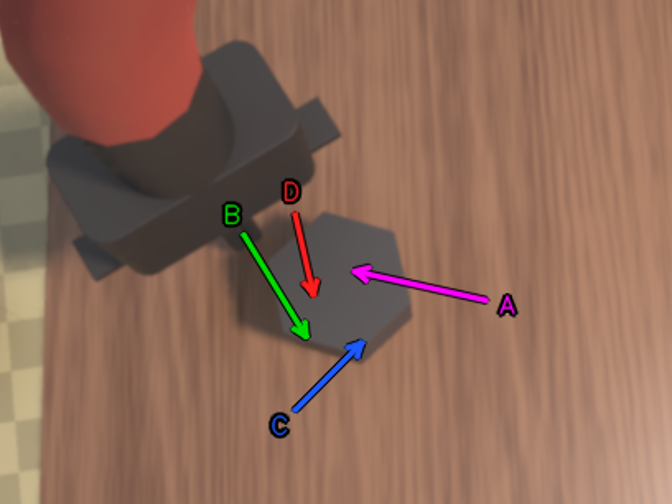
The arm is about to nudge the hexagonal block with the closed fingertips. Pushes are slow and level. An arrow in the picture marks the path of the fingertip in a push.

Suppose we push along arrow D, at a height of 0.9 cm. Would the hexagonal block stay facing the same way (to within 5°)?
No
